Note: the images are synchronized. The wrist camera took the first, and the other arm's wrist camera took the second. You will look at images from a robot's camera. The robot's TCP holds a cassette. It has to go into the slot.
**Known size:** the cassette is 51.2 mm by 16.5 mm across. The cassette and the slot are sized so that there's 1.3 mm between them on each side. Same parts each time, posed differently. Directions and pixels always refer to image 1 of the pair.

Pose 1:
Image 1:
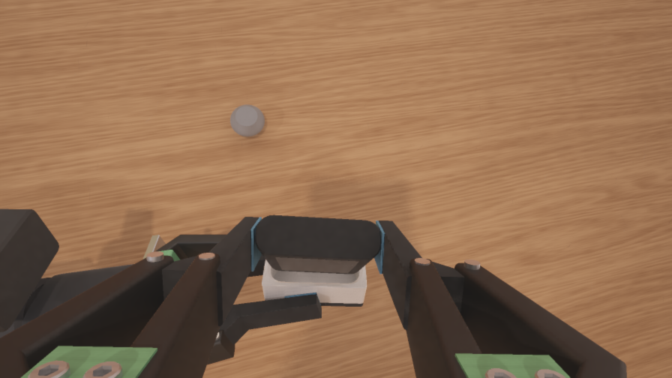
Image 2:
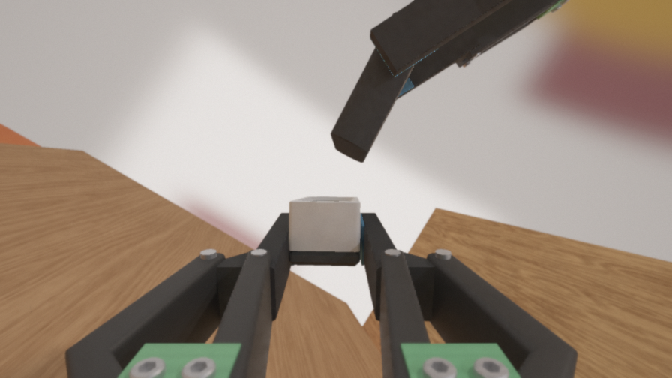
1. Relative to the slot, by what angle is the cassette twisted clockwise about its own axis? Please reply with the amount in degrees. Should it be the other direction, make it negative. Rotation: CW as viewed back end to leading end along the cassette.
0
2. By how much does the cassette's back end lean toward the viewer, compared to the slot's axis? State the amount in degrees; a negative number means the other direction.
27
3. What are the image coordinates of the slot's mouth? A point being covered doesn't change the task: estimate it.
(315, 267)
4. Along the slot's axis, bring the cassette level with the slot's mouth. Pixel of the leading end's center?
(315, 278)

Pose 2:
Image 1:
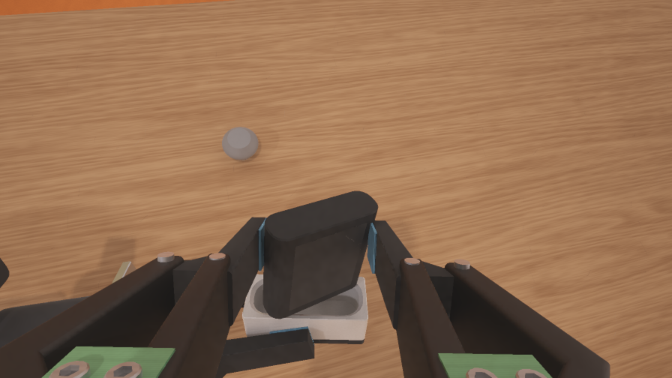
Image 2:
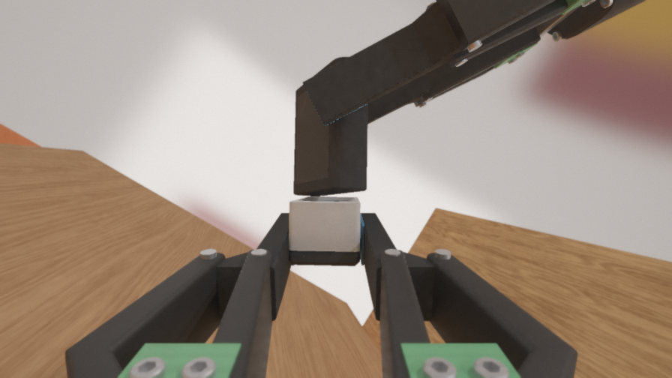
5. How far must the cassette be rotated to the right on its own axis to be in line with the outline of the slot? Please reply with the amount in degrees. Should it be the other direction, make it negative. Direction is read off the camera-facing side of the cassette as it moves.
-31
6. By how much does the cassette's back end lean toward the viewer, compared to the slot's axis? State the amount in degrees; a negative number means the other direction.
0
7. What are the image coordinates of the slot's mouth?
(306, 295)
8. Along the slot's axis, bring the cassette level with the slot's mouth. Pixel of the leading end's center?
(312, 293)

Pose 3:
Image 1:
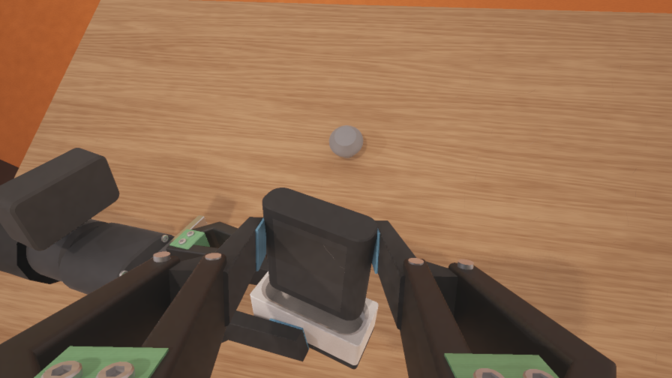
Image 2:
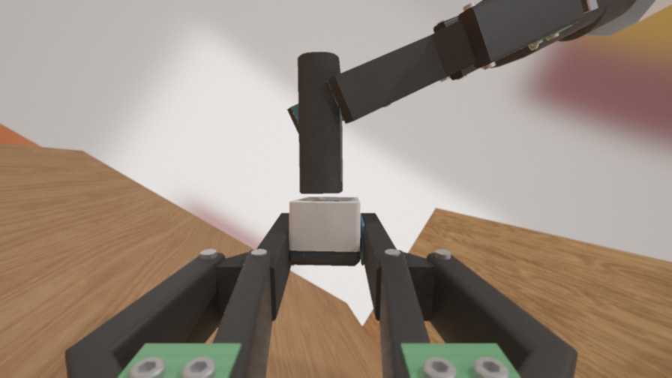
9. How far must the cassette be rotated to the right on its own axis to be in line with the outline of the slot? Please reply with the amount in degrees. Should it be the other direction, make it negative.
0
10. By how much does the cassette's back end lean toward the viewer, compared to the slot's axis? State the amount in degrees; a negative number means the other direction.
-1
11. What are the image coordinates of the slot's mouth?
(314, 299)
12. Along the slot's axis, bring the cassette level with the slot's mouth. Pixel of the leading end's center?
(315, 294)

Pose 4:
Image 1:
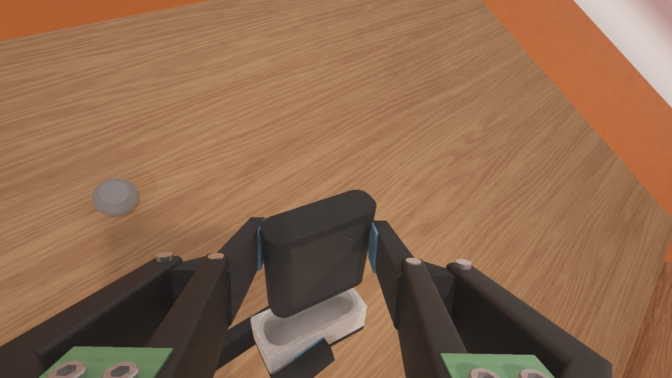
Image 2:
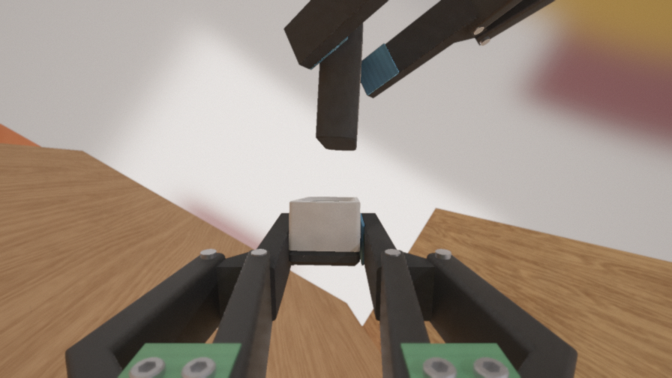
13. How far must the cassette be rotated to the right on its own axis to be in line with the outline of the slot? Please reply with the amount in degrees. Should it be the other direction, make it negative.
1
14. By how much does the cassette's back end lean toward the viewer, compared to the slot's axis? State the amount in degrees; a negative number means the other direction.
2
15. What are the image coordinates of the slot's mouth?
(310, 312)
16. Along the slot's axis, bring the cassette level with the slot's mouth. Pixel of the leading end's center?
(316, 315)

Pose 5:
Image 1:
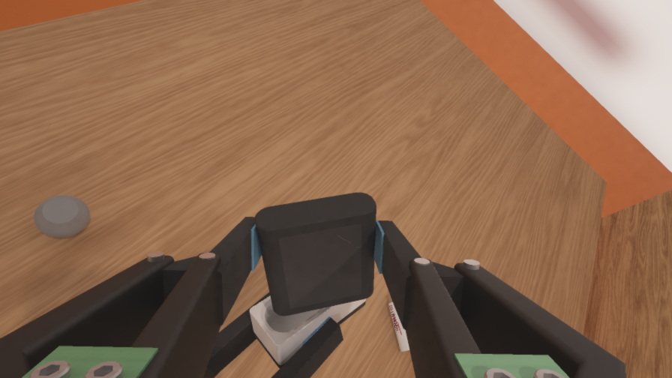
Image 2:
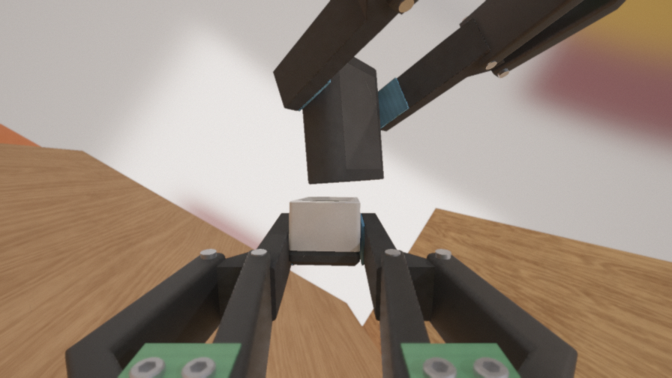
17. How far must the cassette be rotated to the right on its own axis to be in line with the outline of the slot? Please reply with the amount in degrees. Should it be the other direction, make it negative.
28
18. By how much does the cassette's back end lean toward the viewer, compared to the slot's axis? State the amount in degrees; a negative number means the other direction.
-4
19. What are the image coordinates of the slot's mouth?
(311, 293)
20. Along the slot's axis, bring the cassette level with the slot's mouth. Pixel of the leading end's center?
(323, 304)
